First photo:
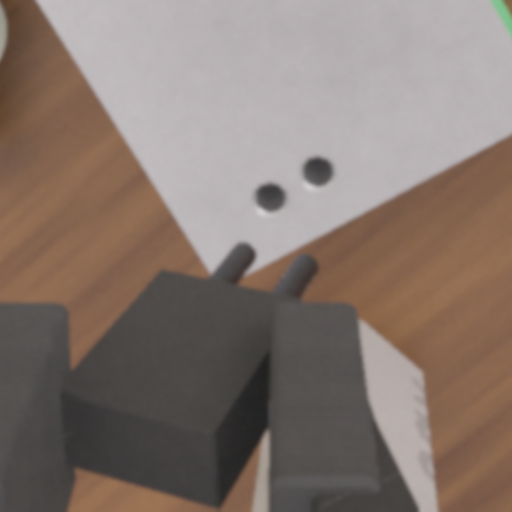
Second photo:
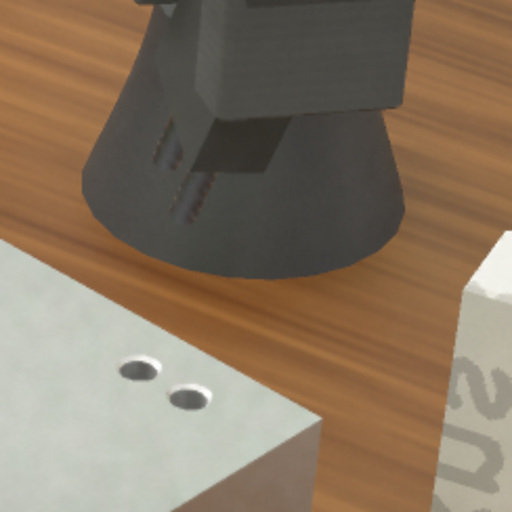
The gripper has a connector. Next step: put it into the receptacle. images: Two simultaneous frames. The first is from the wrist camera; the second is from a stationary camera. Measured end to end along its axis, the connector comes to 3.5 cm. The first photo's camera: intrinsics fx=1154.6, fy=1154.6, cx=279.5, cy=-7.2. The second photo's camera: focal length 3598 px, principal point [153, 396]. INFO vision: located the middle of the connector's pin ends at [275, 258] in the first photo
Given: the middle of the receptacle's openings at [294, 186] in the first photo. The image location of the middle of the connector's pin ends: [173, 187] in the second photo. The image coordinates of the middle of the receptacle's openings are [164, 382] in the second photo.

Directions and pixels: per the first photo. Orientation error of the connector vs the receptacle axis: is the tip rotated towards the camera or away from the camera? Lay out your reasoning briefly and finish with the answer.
Tip at [275, 258]
30 mm back along its center line: [158, 418]
If it were straight, that would be at [254, 391]
The difference has a component of 53.4 px away from the camera
At about 9.39 px/mm, that's 53.4 / 9.39 = 5.7 mm
Its rear end leans asin(5.7 / 30) = 11° that way, so its tip points towards the camera
Answer: towards
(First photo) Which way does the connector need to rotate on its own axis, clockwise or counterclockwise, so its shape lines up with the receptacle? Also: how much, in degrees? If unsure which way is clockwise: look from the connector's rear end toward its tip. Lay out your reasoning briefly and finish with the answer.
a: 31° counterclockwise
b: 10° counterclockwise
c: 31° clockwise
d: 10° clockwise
Across its tip, its midline runs from [234, 250] to [318, 267]
Matched to the receptacle, that would run from [240, 271] to [311, 245]
So it's rolled about 31° clockwise
Answer: a
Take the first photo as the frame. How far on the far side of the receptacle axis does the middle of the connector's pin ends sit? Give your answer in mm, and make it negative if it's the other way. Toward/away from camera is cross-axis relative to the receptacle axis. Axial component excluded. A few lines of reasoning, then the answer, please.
The first photo: tip at [275, 258], receptacle at [294, 186]
The second photo: tip at [173, 187], receptacle at [164, 382]
Let g be the gap along the axis, d the offset away from the first photo's camera, and s the offset to the right in the first photo
s ≈ -0.9 mm
In the first photo it looks 8.9 mm out along the axis: 0.36 g + 0.93 d + 0.01 s = 8.9
In the second photo it looks 22.2 mm out along the axis: 0.83 g + 0.12 d + 0.55 s = 22.2
Solving: g = 27.5 mm, d = -1.1 mm
Answer: -1.1
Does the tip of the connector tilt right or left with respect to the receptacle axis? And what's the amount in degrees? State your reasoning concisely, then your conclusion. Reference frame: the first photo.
Tip at [275, 258]
30 mm back along its center line: [158, 418]
If it were straight, that would be at [254, 391]
The difference has a component of 91.8 px left
At about 10.36 px/mm, that's 91.8 / 10.36 = 8.9 mm
Its rear end leans asin(8.9 / 30) = 17° that way, so its tip points right
Answer: right, 17°
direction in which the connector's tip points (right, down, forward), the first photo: [0.38, -0.32, 0.87]
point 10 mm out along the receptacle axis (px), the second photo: [170, 312]
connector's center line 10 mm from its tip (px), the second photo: [201, 130]
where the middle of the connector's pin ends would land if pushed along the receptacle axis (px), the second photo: [155, 387]
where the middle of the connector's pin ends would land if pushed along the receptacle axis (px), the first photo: [288, 178]
